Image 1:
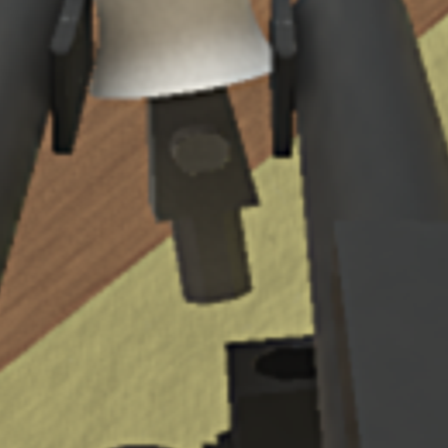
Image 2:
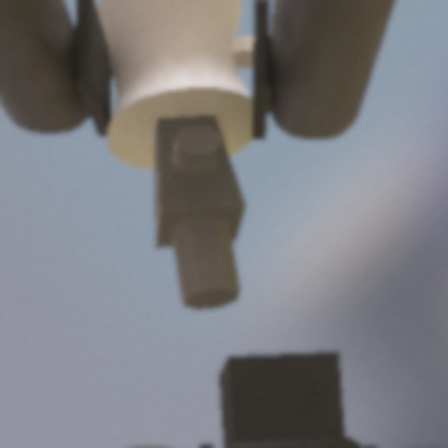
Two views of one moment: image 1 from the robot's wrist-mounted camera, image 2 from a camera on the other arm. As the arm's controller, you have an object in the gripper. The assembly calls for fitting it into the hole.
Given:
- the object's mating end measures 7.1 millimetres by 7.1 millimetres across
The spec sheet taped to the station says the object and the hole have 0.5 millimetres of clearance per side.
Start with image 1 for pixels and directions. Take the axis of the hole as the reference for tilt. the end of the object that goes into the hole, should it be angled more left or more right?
left
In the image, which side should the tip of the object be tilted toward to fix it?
Left
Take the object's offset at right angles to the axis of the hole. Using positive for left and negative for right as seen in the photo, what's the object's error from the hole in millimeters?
+8 mm
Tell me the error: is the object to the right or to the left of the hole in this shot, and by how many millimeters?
To the left, 8 millimeters
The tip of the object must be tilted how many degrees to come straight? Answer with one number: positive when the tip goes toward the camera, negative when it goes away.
-7°
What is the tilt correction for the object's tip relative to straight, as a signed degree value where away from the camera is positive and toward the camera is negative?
+7°
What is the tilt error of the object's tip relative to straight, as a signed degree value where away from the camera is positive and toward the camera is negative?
-7°
